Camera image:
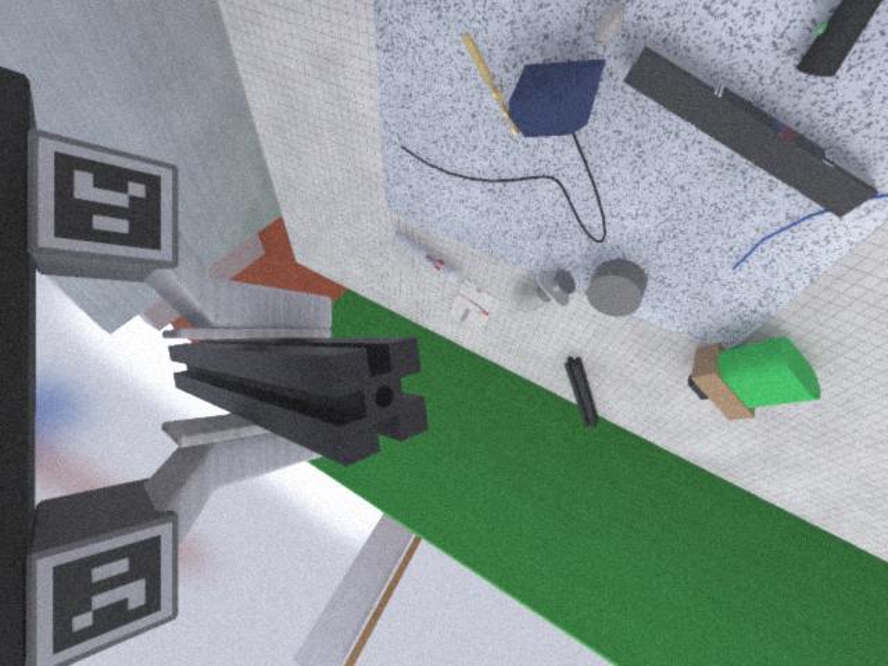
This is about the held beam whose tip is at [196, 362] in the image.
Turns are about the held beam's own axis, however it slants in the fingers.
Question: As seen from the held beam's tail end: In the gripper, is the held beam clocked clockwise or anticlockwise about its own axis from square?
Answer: Anticlockwise
